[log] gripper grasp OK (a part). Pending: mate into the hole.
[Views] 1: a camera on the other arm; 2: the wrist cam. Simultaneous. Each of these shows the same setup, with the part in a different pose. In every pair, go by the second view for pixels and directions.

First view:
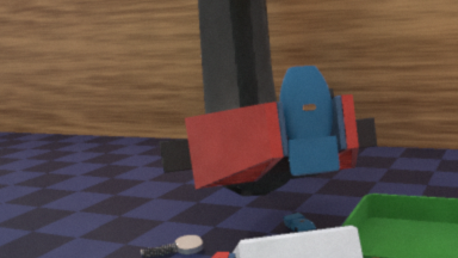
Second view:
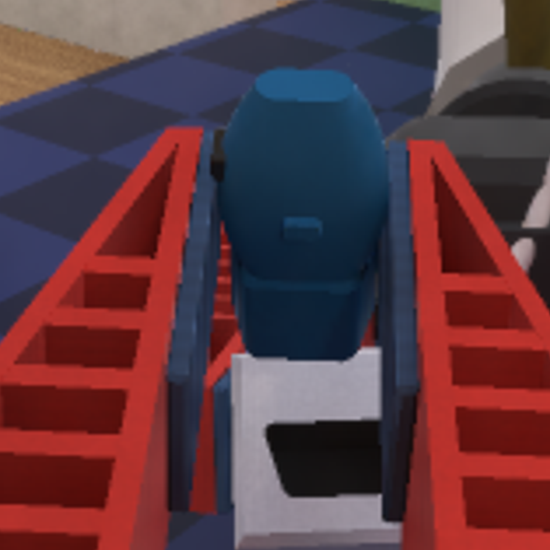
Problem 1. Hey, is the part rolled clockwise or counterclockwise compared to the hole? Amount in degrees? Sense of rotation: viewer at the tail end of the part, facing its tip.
clockwise, 5.3°
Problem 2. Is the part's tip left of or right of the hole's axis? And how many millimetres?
left, 4.6 mm
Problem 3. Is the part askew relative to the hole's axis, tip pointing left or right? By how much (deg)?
right, 1.6°
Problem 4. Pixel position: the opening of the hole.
(334, 457)

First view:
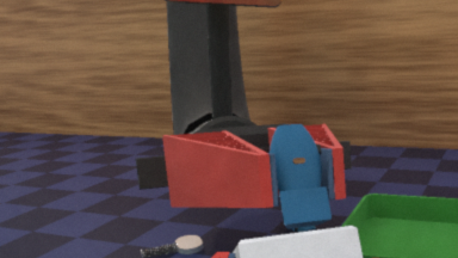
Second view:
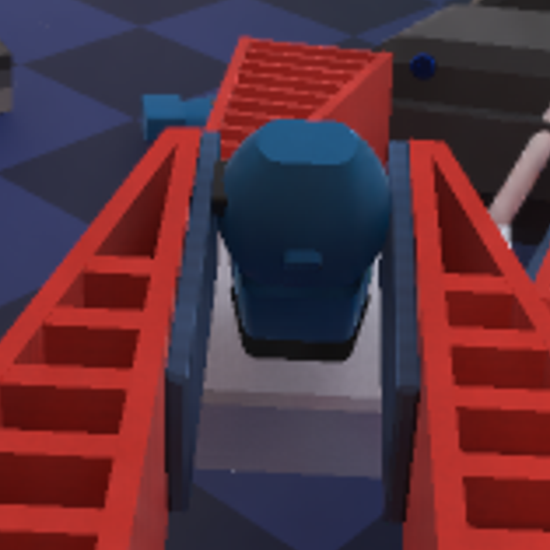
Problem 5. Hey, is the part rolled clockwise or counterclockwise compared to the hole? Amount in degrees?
0.0°
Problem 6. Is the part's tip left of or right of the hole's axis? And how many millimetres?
0.0 mm
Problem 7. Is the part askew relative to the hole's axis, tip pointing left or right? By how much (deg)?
right, 0.2°
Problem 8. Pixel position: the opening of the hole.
(299, 322)

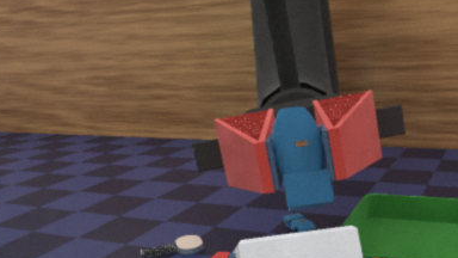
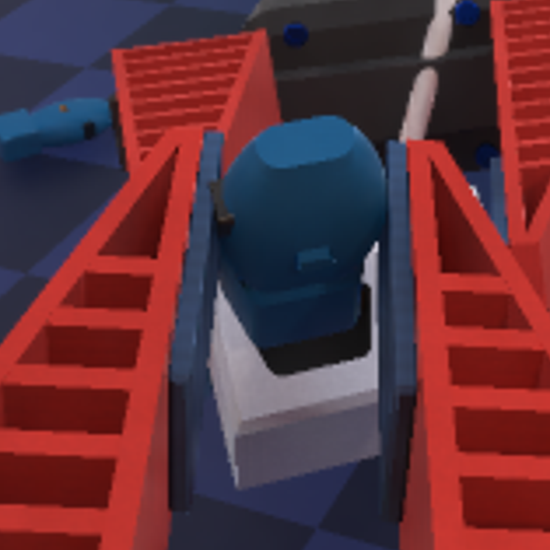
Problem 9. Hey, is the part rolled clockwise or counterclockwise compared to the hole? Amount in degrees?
clockwise, 0.6°
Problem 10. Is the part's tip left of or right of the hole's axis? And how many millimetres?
left, 2.0 mm
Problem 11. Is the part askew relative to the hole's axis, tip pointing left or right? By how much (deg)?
left, 0.2°
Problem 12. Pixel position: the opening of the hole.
(313, 330)

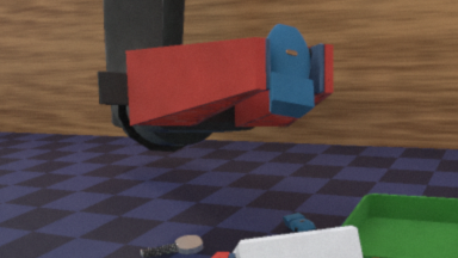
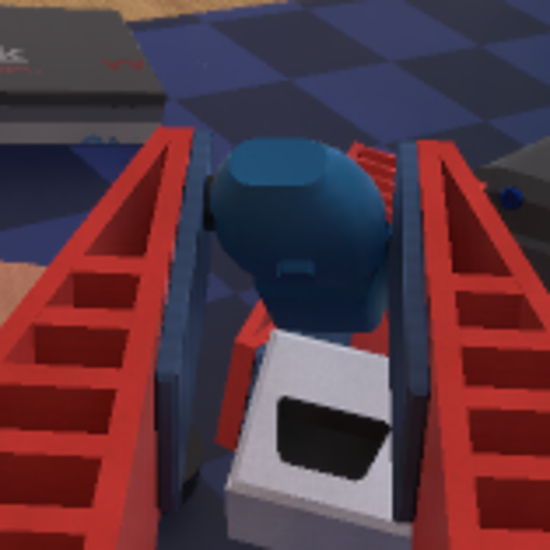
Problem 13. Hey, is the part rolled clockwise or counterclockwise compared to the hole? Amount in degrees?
counterclockwise, 9.4°
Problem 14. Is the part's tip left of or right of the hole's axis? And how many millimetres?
left, 1.6 mm
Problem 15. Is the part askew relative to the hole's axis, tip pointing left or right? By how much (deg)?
right, 9.7°
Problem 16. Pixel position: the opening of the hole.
(327, 439)

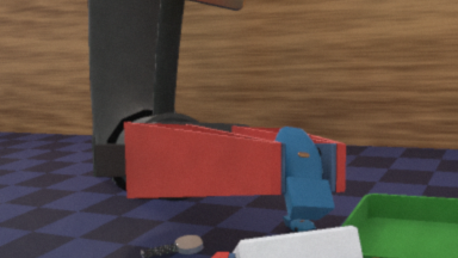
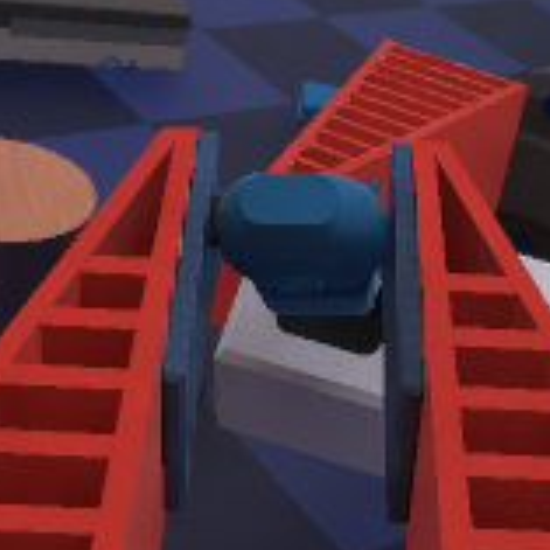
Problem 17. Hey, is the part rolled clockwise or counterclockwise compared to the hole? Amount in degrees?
counterclockwise, 14.6°
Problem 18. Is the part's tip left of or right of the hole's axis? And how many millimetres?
left, 2.0 mm
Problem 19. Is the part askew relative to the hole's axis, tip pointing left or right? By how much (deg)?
right, 5.6°
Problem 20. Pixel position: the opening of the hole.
(334, 309)
